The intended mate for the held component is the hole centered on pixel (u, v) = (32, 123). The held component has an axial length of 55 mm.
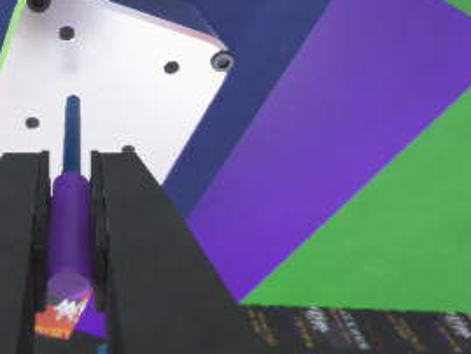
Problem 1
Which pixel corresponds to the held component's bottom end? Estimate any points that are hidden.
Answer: (73, 100)

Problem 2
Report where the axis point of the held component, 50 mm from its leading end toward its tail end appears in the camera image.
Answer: (69, 257)

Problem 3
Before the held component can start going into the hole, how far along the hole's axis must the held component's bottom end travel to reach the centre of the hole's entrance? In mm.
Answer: 9 mm

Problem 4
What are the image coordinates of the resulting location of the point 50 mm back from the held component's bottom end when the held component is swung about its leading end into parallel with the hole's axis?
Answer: (75, 257)

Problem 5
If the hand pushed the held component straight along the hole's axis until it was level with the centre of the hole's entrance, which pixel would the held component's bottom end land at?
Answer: (72, 84)

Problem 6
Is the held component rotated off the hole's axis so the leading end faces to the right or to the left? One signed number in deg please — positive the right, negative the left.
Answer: 1.2

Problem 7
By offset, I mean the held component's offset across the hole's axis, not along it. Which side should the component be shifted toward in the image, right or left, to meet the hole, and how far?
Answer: Left, 12 mm

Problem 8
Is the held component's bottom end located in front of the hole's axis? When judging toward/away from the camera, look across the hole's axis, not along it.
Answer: yes

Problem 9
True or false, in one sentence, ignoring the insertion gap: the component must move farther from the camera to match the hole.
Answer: True, it must move farther from the camera.

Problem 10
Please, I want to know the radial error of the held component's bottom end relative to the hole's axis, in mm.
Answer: 19 mm
